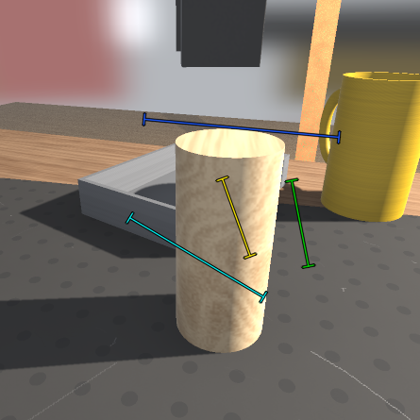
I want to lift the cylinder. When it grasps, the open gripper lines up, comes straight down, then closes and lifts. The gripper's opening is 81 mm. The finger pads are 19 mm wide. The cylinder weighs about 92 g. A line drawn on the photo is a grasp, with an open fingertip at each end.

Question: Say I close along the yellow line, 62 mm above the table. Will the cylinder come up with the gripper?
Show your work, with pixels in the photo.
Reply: Open fingertips: [222, 178] and [250, 255]
Way in: clear.
The fingers overlap it by 34 mm from their tips.
Width at the pads: 45 mm
Once gripped, the pads press on it head-on.
Weight: about 92 g
Center of mass: [223, 241], 5 mm horizontally from the middle of where it's gripped
The pads can hold that.
Answer: Yes
